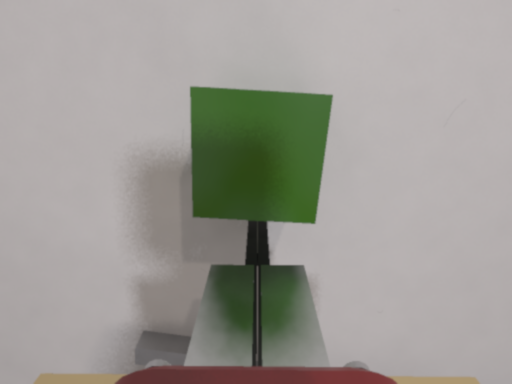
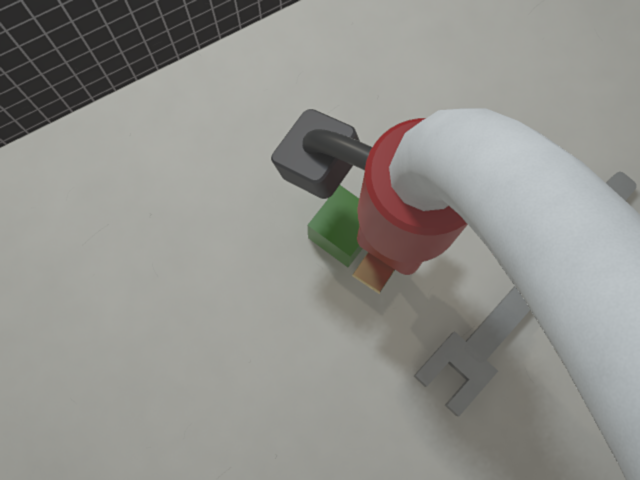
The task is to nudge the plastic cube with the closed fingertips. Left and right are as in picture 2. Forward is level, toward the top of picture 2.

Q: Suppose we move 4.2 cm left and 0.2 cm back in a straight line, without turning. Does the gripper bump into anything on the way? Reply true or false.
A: true
